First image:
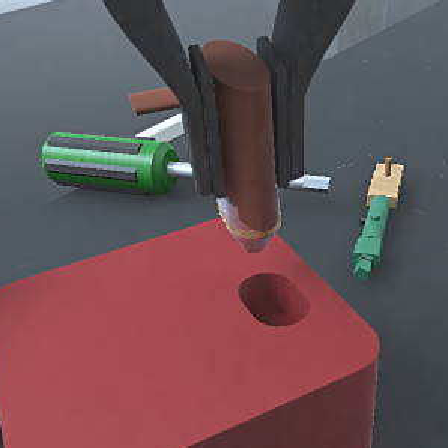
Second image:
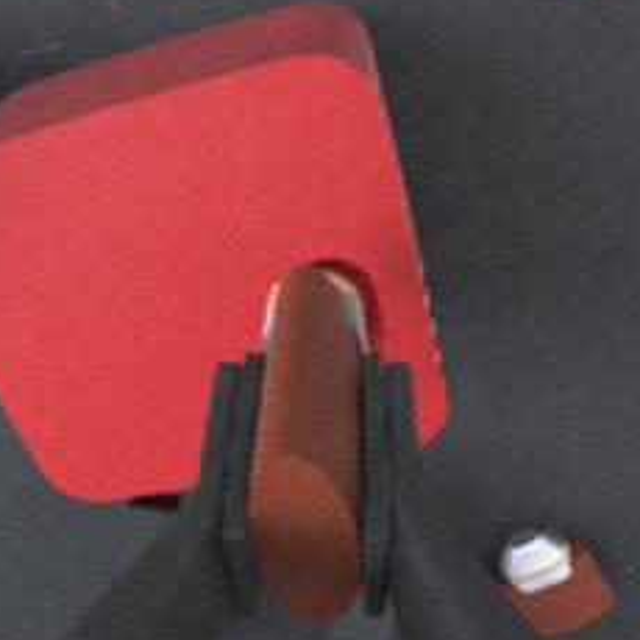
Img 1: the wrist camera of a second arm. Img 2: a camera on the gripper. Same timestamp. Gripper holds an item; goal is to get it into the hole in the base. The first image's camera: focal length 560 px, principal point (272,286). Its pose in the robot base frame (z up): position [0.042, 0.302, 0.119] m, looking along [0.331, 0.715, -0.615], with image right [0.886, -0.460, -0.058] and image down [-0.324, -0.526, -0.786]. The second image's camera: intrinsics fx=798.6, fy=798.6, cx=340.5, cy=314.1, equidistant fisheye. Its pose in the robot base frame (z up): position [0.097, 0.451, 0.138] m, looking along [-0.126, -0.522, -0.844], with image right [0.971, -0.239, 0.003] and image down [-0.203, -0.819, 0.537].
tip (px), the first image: (251,241)
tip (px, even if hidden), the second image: (320,296)
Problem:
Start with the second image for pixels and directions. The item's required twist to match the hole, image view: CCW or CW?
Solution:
CCW
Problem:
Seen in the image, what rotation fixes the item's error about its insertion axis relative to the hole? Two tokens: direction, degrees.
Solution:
anticlockwise 8
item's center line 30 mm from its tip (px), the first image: (239,116)
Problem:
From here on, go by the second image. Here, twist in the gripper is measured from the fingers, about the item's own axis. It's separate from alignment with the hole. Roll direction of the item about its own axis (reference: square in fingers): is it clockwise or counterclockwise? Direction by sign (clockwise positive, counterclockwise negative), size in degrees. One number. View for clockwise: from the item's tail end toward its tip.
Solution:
-6
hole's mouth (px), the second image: (336,317)
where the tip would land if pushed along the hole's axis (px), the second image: (321,260)
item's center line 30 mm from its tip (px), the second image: (311,471)
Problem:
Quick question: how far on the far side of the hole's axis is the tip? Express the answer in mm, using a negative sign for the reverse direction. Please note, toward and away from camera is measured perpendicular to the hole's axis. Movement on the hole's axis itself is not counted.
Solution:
-9
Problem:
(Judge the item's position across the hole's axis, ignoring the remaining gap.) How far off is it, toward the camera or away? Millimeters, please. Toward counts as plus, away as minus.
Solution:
+9 mm
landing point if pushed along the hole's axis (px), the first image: (254,275)
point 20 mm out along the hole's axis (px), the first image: (267,221)
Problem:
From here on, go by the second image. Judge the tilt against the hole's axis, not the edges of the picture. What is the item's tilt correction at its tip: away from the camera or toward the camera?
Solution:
The tip needs 4° away from the camera.
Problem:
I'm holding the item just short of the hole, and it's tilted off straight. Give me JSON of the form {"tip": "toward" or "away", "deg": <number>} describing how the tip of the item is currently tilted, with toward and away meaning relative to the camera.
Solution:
{"tip": "toward", "deg": 4}
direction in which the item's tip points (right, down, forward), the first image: [0.05, 0.73, 0.68]
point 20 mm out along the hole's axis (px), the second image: (336,404)
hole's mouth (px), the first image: (272,298)
